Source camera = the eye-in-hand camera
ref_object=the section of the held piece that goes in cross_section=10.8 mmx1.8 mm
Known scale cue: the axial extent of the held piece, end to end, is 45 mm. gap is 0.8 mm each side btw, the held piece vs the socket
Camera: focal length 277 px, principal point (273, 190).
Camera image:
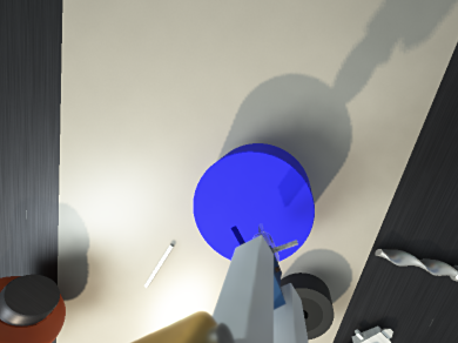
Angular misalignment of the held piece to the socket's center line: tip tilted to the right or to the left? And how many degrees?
Hard to tell from this view: probably between 27 degrees left and 0 degrees. A closer look or another angle would help.
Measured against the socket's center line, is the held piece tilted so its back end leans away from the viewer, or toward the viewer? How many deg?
Hard to tell from this view: somewhere between 13 degrees toward and 15 degrees away. I'd look again from closer, or from another side.
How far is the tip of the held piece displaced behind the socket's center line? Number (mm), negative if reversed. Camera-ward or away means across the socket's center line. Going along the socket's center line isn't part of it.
-11.8
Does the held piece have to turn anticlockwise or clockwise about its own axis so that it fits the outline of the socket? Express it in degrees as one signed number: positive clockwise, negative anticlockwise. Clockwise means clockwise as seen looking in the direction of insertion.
-5
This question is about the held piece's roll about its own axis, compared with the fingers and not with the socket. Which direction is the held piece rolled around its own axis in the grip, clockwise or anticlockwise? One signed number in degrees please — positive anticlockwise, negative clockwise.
-9
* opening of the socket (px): (238, 236)
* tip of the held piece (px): (264, 233)
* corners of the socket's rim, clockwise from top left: (230, 227), (236, 225), (246, 244), (241, 247)
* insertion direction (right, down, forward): [0.06, -0.29, 0.95]
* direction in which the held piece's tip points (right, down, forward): [-0.06, -0.29, 0.96]
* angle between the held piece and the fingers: 3 degrees
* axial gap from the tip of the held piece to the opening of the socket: 11.8 mm
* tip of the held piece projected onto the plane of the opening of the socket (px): (266, 223)
